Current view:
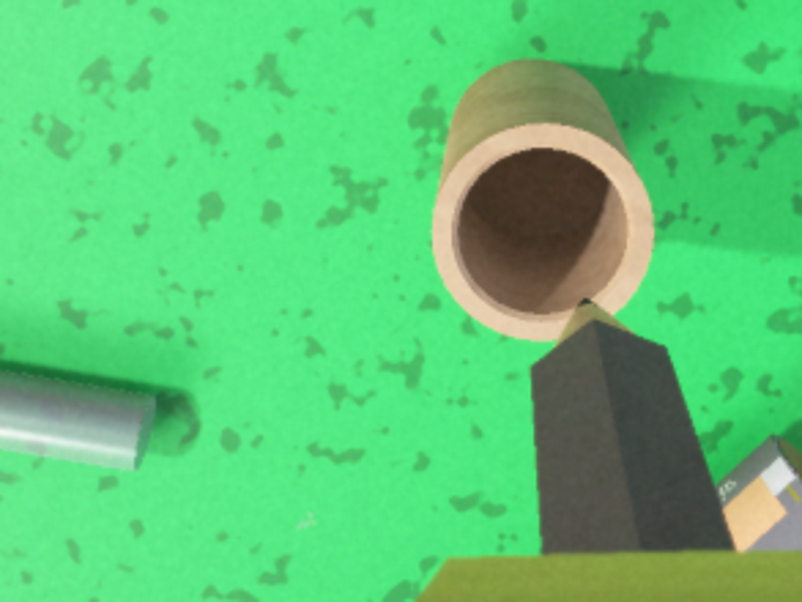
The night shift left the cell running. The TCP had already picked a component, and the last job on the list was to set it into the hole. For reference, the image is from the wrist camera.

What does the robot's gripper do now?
Move the component 3 mm left and 2 mm toward the top of the picture. Then push it straight in.

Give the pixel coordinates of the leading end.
(586, 304)

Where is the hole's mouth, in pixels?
(543, 233)

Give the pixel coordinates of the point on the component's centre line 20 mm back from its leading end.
(604, 397)

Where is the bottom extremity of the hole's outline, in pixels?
(543, 316)

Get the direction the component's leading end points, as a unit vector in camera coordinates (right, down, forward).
[-0.04, -0.13, 0.99]

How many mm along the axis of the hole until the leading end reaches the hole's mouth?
Can't tell exactly from nearly end-on: probably 5 to 19 mm. A side view would settle it.

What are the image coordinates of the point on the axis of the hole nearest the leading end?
(549, 283)

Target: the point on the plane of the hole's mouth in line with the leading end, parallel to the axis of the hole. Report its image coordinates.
(575, 251)

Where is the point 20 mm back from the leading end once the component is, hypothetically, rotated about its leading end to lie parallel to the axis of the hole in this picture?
(604, 394)
